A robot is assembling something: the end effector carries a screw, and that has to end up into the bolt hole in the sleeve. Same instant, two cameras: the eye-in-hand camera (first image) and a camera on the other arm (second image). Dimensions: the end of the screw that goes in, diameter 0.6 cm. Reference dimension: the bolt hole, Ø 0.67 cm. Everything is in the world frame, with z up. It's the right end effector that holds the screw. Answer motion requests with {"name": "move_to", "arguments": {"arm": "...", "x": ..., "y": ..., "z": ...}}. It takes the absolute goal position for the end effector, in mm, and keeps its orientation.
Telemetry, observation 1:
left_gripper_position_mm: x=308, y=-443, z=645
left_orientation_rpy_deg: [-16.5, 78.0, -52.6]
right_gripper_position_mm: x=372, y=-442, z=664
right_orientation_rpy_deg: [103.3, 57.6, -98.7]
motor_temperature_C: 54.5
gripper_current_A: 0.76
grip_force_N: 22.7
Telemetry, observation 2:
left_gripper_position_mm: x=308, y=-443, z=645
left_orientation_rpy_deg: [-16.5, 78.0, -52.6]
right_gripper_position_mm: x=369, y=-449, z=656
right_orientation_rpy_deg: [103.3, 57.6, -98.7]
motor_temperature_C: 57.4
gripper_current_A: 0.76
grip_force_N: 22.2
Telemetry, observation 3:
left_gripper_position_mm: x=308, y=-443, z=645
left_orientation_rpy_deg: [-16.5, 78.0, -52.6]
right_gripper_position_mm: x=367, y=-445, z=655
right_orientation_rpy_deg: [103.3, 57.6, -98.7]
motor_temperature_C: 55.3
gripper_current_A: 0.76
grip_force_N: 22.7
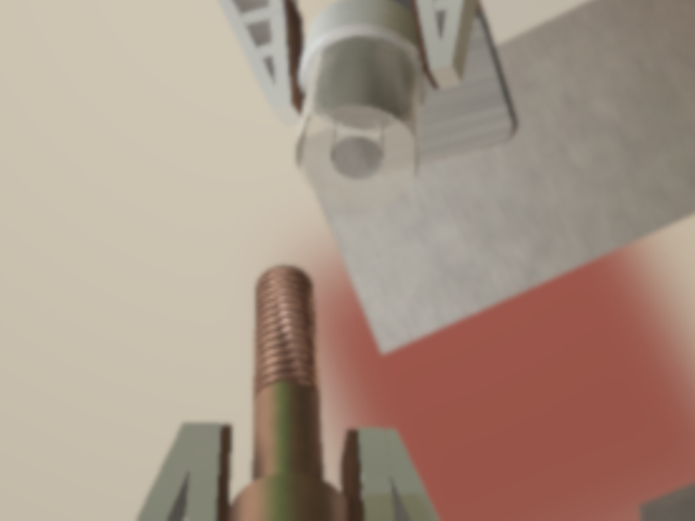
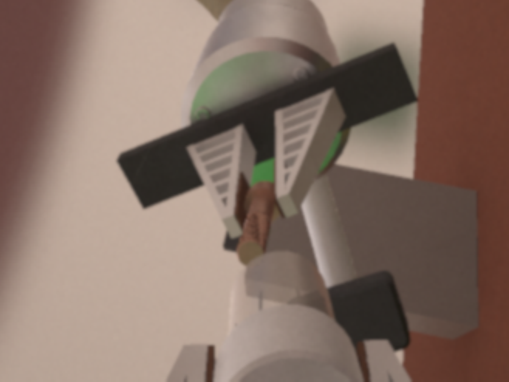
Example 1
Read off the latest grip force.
22.7 N
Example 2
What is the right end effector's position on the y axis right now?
-445 mm
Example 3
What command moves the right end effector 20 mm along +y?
{"name": "move_to", "arguments": {"arm": "right", "x": 367, "y": -425, "z": 655}}
